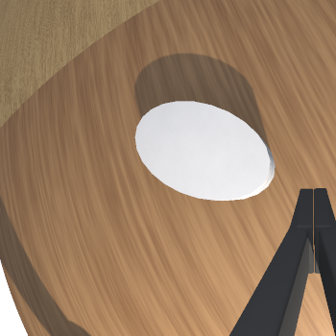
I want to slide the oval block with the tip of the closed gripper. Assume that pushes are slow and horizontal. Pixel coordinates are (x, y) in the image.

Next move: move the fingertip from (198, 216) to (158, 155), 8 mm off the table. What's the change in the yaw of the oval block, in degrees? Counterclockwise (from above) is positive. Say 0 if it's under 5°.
-20
